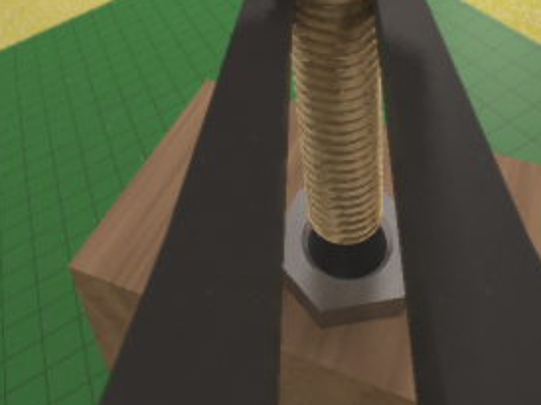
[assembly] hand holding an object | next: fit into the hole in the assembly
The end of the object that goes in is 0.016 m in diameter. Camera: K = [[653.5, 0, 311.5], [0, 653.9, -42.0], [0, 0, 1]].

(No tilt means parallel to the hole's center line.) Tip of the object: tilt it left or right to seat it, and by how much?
Left by 2°

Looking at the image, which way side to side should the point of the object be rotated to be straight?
Left
